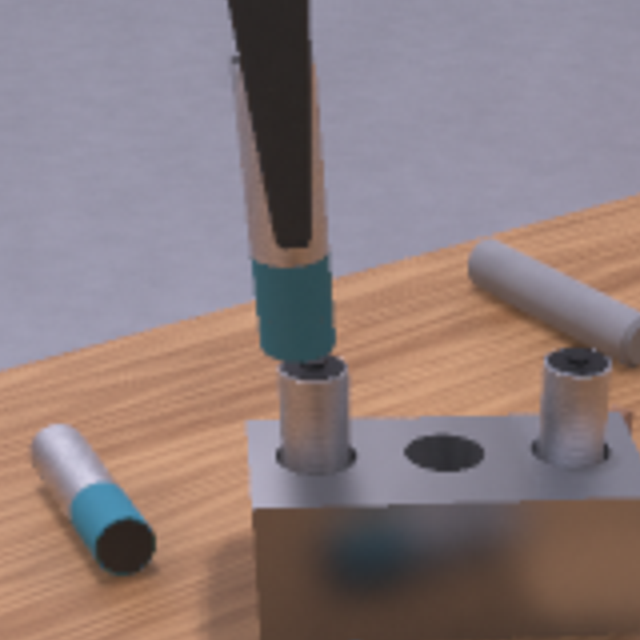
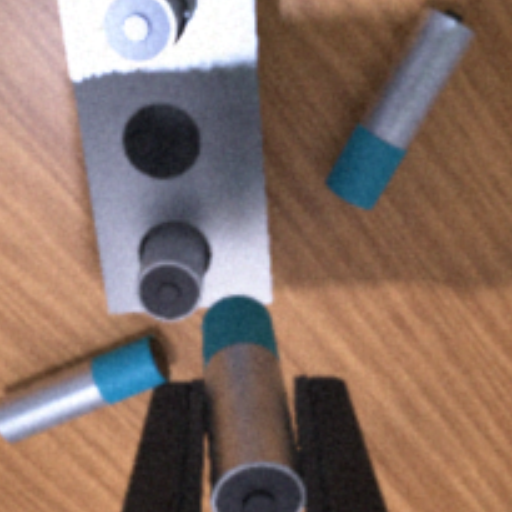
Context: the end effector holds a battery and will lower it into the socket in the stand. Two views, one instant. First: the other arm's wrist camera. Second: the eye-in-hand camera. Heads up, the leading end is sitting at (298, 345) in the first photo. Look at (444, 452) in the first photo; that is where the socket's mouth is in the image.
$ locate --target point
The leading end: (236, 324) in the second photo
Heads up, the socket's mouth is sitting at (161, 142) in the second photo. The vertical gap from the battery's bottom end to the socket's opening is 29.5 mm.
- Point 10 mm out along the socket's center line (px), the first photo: (446, 407)
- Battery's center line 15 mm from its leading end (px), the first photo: (291, 267)
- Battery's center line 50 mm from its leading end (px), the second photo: (258, 501)
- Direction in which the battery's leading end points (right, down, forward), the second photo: [-0.09, -0.46, 0.88]
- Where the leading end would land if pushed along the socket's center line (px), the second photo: (236, 264)
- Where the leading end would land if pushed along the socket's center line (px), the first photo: (304, 488)
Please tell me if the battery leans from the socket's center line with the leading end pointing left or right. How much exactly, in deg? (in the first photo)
Right, 2.5 degrees
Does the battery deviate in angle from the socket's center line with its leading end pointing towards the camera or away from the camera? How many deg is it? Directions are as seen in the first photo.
Away, 3.5 degrees
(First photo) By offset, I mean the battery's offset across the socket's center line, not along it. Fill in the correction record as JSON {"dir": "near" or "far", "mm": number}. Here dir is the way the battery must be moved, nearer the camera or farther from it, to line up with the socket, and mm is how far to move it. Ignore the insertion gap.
{"dir": "far", "mm": 16.7}
